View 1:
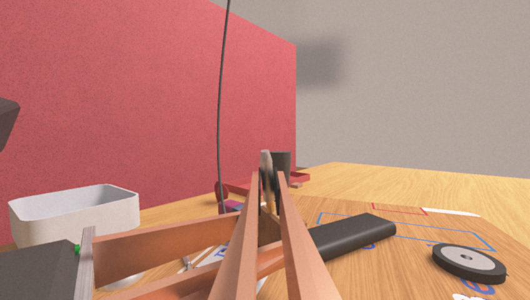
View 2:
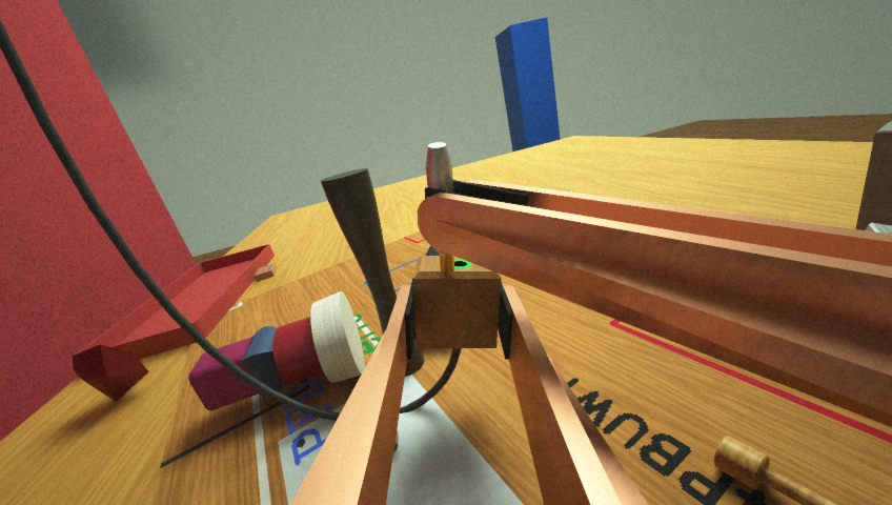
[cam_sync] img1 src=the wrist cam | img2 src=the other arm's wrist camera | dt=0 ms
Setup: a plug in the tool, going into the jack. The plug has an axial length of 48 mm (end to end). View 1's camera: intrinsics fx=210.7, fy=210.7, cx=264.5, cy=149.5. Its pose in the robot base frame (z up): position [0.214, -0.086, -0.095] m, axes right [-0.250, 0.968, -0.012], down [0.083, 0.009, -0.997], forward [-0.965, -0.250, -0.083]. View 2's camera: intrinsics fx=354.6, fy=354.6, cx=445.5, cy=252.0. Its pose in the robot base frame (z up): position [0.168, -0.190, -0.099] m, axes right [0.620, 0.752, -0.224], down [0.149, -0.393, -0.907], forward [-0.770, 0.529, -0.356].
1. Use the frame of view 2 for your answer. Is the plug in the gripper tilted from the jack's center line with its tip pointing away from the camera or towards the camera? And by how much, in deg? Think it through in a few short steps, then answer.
If it were straight, the plug would be seen about 65° from end-on
It's seen about 54° from end-on
Its back end leans 65 - 54 = 11° towards the camera, so its tip points away from the camera
So: away, 11°
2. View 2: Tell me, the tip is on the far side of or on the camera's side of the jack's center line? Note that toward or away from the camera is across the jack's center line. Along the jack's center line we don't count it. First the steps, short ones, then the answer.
View 2: tip at (447, 271), jack at (459, 263)
View 1: tip at (270, 211), jack at (282, 213)
Let g be the gap along the axis, d the offset away from view 2's camera, and s the offset to the right in view 2
s ≈ -4.7 mm
In view 2 it looks -2.9 mm out along the axis: 0.91 g + 0.41 d + 0.01 s = -2.9
In view 1 it looks -9.1 mm across the axis (right is positive): 0.73 d + 0.69 s = -9.1
Solving: g = 0.5 mm, d = -8.0 mm
So: camera's side
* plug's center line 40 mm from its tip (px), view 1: (265, 162)
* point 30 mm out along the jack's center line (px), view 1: (288, 176)
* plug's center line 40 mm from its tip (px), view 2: (439, 170)
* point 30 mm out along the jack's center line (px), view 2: (460, 189)
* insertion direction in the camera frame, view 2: [0.00, 0.93, 0.38]
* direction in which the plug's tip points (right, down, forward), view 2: [0.07, 0.83, 0.55]
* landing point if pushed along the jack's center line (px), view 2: (447, 272)
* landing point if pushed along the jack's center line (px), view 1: (270, 212)
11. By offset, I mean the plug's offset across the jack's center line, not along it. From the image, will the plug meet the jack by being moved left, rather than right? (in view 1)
No
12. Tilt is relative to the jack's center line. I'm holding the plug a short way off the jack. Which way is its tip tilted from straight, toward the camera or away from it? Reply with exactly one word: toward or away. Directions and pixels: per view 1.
away
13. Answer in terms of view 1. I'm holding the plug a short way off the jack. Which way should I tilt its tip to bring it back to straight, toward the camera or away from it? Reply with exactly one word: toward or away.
toward
